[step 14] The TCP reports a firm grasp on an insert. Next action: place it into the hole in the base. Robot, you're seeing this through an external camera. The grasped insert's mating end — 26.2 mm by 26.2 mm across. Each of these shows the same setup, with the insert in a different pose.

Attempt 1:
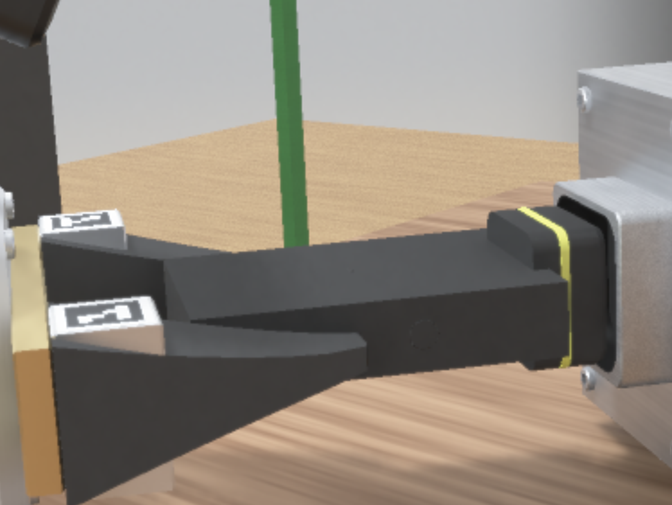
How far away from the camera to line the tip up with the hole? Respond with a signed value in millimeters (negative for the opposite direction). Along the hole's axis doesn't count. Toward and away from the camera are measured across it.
0.0
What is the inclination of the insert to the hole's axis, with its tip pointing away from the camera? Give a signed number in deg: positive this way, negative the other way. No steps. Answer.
0
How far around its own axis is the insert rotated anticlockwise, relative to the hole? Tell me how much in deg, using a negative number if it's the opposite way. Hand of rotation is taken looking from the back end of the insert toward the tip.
0
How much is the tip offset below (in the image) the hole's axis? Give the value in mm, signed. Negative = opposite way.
0.0
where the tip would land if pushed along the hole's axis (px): (584, 281)
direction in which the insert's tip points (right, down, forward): [0.99, -0.09, 0.12]

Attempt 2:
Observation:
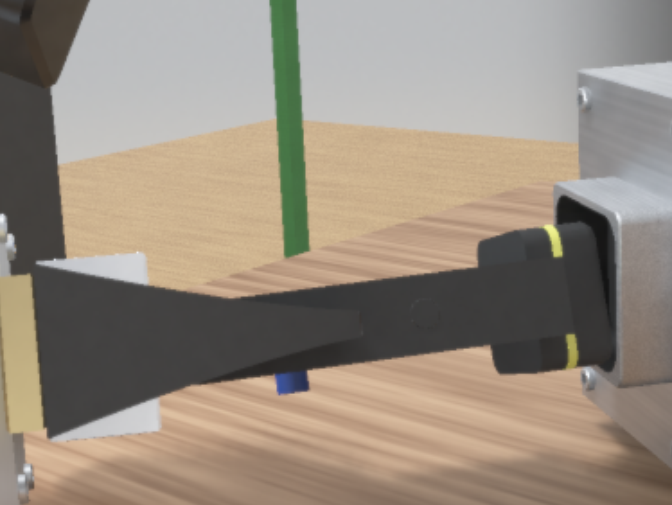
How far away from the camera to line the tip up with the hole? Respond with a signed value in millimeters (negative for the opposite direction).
0.4
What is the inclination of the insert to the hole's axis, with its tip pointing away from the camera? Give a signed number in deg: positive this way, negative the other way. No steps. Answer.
2
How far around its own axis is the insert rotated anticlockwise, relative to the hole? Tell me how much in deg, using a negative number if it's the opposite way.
18
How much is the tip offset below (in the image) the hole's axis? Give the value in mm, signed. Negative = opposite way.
2.4
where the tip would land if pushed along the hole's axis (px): (587, 294)
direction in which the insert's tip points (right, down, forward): [0.98, -0.12, 0.17]

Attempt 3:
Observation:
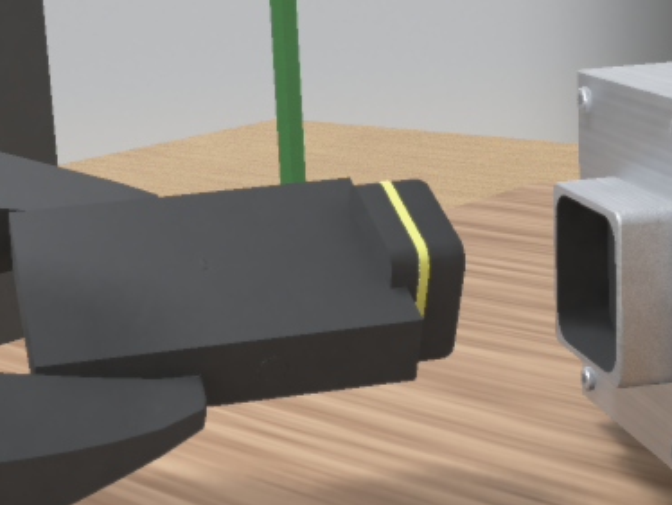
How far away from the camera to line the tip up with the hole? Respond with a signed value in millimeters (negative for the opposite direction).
2.2
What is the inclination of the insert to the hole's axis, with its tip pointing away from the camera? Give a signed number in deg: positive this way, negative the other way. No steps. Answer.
3
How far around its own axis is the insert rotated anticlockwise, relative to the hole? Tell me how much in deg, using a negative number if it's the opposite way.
-23
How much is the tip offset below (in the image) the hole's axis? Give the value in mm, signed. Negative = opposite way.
-5.5
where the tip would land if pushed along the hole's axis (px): (585, 252)
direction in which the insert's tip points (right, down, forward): [0.98, -0.10, 0.18]

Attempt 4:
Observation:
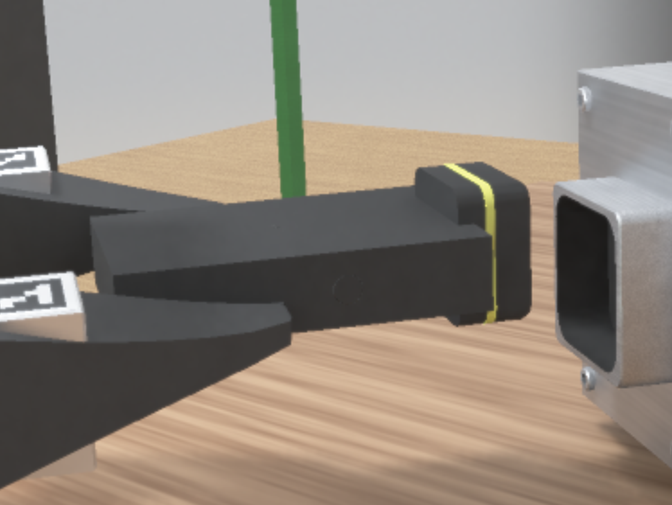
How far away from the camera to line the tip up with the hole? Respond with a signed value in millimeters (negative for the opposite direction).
-1.3
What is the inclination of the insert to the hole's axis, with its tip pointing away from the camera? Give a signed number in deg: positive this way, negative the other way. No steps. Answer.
2
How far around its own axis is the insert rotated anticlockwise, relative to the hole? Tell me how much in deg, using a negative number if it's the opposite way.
-1
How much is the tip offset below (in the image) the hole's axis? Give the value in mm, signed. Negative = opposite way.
-9.7
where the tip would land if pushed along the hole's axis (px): (576, 231)
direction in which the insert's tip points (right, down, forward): [0.98, -0.10, 0.15]

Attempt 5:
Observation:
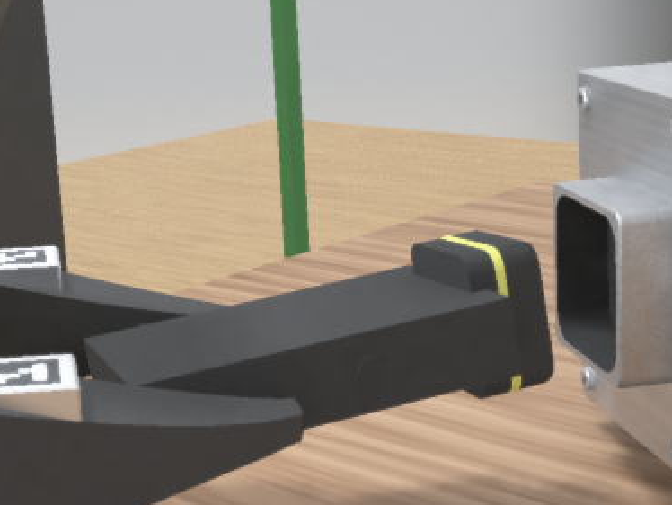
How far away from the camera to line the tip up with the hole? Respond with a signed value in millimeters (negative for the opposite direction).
5.4
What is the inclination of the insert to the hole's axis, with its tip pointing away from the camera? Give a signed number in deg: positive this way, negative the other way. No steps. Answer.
6
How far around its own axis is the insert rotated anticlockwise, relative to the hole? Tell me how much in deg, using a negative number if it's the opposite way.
5
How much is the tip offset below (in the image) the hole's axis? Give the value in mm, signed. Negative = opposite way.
2.6
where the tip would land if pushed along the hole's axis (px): (596, 294)
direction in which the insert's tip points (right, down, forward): [0.95, -0.20, 0.23]

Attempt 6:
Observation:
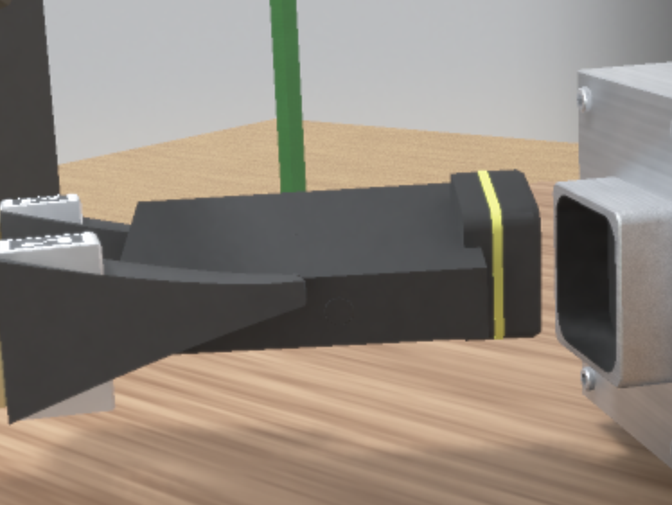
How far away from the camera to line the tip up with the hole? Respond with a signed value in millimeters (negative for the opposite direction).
-0.2
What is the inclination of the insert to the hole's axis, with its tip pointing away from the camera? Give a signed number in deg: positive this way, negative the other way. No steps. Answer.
-11
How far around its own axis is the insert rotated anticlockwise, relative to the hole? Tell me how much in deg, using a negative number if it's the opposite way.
-8
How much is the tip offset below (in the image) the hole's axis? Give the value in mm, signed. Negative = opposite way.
-6.7
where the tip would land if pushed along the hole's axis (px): (580, 246)
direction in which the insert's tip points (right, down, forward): [1.00, -0.06, -0.08]

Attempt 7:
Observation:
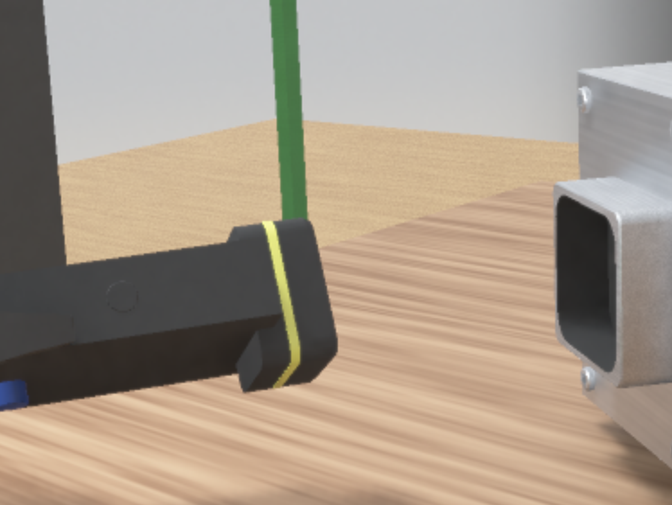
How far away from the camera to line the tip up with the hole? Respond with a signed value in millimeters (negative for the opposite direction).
2.9
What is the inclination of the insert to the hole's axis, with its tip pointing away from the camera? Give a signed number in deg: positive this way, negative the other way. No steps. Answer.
3
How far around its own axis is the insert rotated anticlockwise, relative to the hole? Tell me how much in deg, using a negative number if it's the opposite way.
30
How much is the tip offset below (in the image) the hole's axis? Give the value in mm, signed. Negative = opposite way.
-1.6
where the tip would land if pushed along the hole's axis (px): (589, 272)
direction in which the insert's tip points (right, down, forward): [0.97, -0.14, 0.18]

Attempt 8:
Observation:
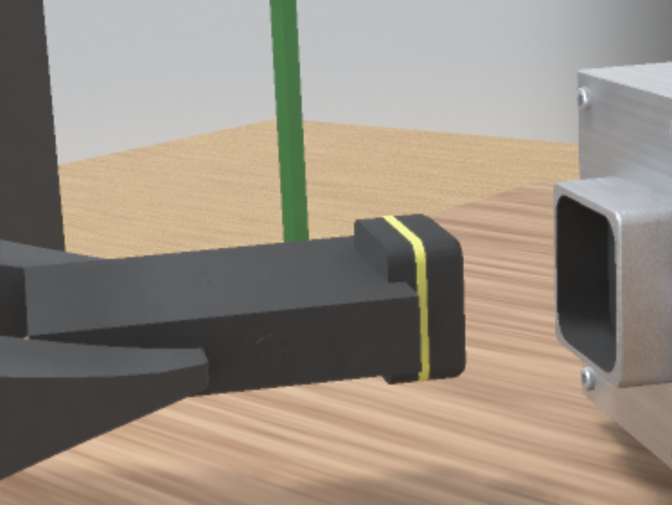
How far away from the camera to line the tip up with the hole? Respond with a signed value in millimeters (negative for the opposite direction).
2.2
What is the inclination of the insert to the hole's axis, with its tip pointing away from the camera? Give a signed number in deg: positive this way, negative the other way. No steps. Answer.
0
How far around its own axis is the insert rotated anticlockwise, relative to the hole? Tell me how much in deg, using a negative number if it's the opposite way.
-1
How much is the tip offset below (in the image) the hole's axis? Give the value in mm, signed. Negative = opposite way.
-0.6
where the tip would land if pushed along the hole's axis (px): (588, 278)
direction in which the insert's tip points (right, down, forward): [0.99, -0.09, 0.12]
